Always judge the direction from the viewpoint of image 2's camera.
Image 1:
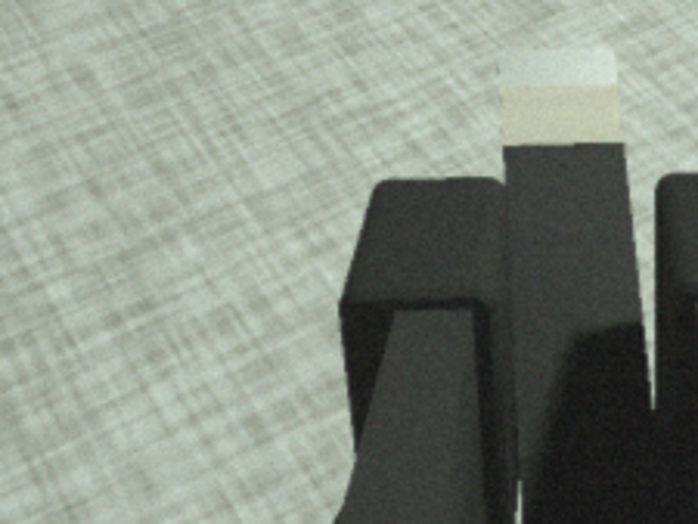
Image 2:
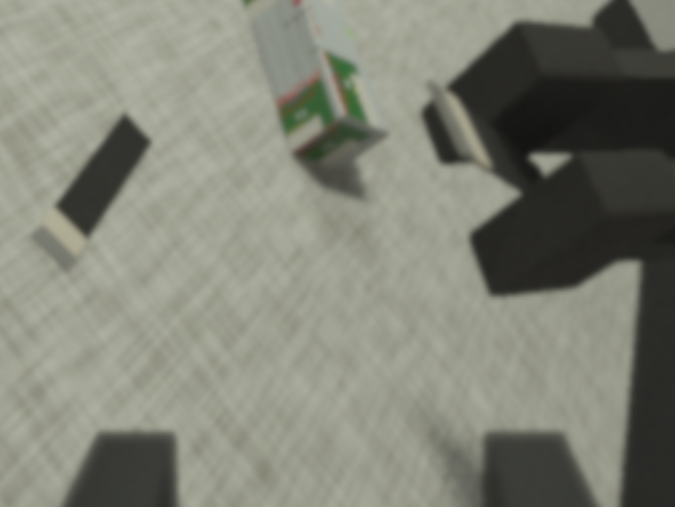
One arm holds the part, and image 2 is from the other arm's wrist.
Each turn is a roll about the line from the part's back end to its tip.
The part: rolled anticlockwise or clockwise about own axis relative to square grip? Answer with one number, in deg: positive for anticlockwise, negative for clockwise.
4
